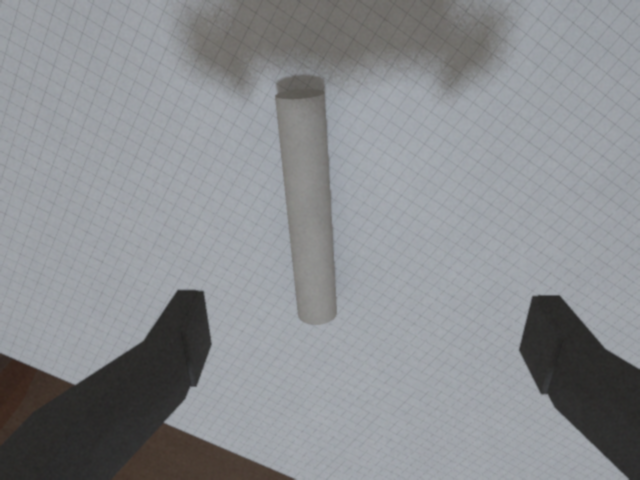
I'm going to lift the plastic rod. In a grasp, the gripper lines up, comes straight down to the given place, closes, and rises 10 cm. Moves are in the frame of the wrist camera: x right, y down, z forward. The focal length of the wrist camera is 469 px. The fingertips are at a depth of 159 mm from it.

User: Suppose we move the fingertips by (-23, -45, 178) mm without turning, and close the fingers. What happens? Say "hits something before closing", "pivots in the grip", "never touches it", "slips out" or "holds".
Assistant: holds

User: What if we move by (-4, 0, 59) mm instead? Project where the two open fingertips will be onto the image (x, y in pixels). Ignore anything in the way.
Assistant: (229, 297) and (460, 300)

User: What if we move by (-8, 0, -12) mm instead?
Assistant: (175, 323) and (516, 329)
